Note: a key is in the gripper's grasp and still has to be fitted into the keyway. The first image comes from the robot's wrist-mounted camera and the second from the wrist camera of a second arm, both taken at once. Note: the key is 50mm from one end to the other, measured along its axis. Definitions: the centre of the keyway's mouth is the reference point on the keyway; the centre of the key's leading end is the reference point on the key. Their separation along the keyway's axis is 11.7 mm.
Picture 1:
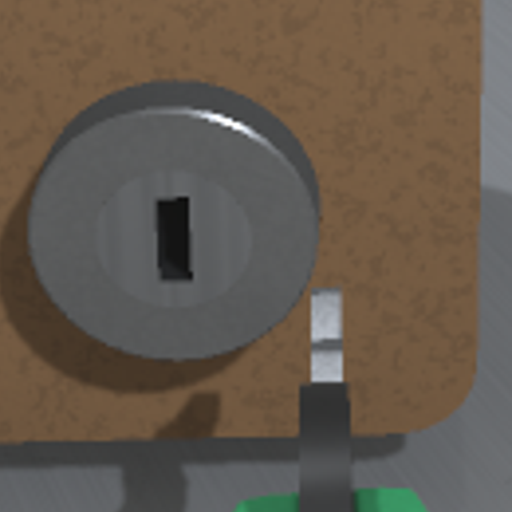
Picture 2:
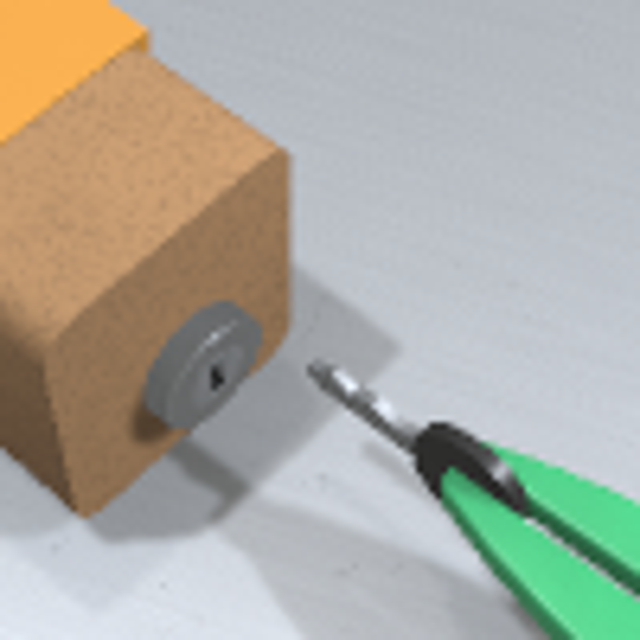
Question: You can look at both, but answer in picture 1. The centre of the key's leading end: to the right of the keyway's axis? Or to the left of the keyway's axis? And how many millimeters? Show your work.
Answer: Leading end at (326, 299), keyway at (173, 239)
Gap along the axis ≈ 11.7 mm
Pushed straight in, it lands at (330, 236)
Its miss has a component of 154.7 px to the right
Scale that way ≈ 11.03 px/mm
Offset = 154.7 / 11.03 = 14.0 mm
Final answer: 14.0 mm right
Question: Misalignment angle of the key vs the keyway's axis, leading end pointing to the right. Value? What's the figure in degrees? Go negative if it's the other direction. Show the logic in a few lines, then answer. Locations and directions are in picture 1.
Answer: Leading end at (326, 299)
30 mm back along its center line: (329, 499)
If it were straight, that would be at (314, 500)
The difference has a component of 14.4 px to the right
At about 13.6 px/mm, that's 14.4 / 13.6 = 1.1 mm
Its tail end leans asin(1.1 / 30) = 2° that way, so its leading end points to the left
Final answer: -2
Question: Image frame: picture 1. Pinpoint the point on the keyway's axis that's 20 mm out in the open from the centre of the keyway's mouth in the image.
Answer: (150, 353)
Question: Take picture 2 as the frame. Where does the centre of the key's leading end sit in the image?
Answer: (312, 364)
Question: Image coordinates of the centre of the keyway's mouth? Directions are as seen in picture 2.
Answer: (216, 376)
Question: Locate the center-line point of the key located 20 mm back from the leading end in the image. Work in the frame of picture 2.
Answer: (393, 424)
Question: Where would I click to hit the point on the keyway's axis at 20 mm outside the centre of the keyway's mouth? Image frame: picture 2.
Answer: (293, 438)
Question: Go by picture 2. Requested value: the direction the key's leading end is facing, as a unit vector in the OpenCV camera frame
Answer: [-0.74, -0.58, 0.34]
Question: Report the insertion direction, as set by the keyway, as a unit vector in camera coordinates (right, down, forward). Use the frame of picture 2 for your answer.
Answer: [-0.71, -0.61, 0.35]
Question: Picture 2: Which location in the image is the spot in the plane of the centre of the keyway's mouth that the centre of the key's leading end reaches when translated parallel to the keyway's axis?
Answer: (267, 329)
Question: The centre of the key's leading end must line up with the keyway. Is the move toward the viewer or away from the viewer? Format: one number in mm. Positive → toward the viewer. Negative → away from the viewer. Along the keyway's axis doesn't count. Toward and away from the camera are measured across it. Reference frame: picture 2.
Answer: +5.7
